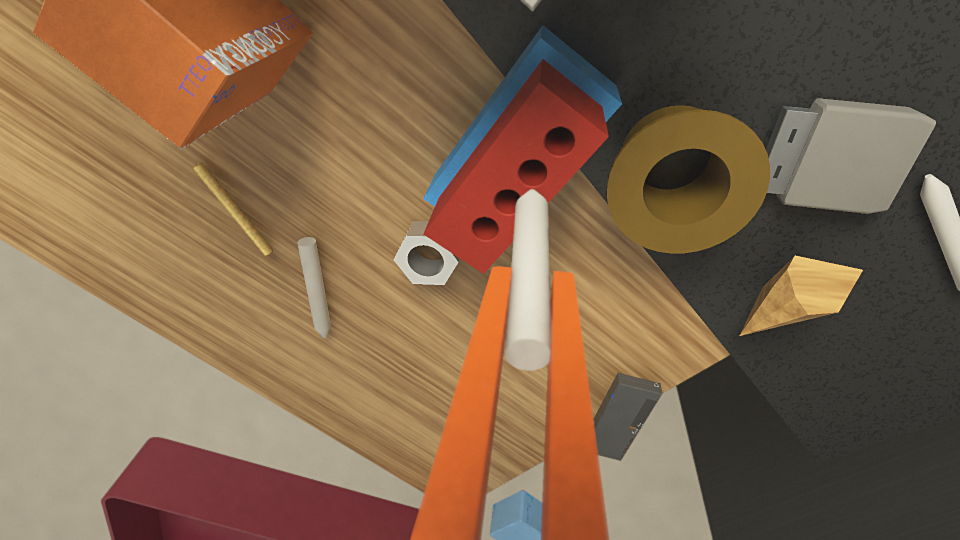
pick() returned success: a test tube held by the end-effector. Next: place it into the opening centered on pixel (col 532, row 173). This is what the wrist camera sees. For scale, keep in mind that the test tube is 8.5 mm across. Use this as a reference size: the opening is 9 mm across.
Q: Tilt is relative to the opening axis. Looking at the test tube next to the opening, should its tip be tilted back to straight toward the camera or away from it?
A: Its tip should be tilted back away from the camera.
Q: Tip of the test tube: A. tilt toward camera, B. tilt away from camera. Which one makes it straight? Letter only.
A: B
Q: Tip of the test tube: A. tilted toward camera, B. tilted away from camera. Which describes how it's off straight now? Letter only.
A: A
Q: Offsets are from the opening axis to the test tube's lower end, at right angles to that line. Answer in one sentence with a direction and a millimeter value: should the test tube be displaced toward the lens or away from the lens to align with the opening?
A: It should be displaced 4.6 mm away from the lens.
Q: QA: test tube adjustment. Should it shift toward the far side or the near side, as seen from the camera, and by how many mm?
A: Far side, 4.6 mm
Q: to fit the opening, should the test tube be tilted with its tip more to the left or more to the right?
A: right
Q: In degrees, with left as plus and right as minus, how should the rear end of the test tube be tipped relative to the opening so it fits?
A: +2°
